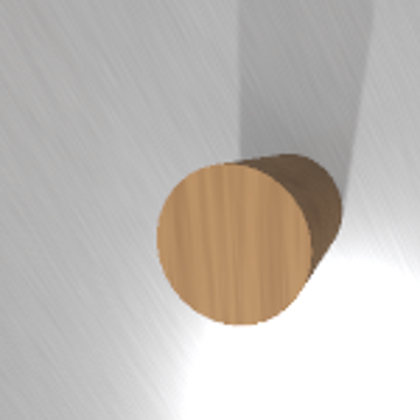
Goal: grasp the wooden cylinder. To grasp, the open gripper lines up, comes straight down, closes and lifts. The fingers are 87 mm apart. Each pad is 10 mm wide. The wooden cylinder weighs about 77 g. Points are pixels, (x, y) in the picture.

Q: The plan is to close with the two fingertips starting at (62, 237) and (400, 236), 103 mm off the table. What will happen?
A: It's held firmly, and lifts cleanly.
